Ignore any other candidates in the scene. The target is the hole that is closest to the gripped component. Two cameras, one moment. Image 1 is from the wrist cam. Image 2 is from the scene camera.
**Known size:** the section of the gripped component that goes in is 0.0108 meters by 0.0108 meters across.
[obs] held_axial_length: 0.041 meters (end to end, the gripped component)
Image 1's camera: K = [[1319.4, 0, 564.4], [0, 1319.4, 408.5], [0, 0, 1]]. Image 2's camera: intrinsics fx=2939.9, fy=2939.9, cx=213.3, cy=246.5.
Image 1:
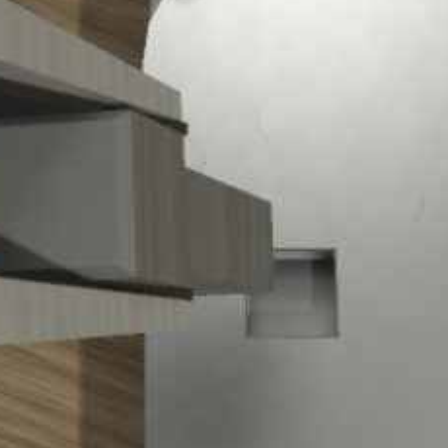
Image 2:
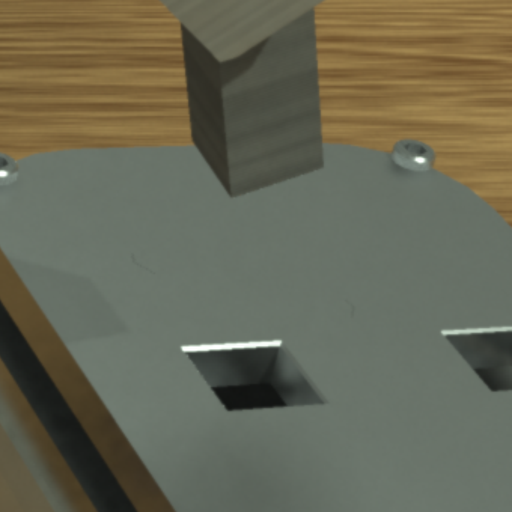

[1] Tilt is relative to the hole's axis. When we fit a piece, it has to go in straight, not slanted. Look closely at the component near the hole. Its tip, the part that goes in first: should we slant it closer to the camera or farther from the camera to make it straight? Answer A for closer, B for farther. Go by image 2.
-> A

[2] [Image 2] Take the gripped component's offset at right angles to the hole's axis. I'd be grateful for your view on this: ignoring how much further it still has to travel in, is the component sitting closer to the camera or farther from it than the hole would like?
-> closer

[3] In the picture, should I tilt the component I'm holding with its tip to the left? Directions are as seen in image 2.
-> Yes

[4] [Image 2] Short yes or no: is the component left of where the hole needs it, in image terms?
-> Yes

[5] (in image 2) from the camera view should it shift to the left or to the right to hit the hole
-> to the right

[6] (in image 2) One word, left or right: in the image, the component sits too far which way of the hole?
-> left
